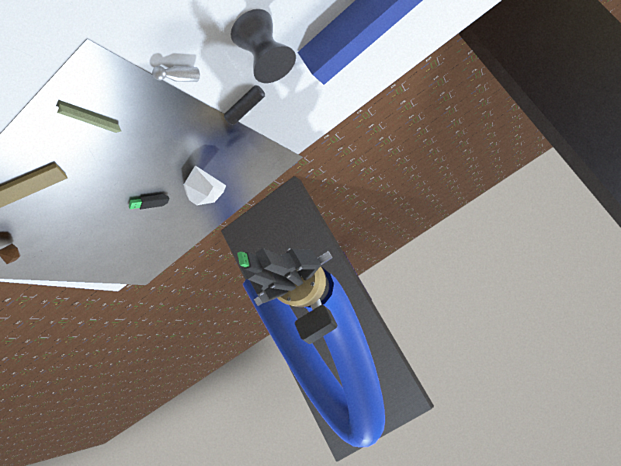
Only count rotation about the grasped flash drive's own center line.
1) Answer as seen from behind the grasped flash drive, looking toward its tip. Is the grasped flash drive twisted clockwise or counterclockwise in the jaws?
counterclockwise

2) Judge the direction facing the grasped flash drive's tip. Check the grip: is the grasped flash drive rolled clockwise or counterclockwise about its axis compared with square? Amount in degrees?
clockwise, 16°

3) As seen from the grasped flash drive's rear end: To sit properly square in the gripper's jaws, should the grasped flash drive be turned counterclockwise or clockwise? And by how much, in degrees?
clockwise, 16°
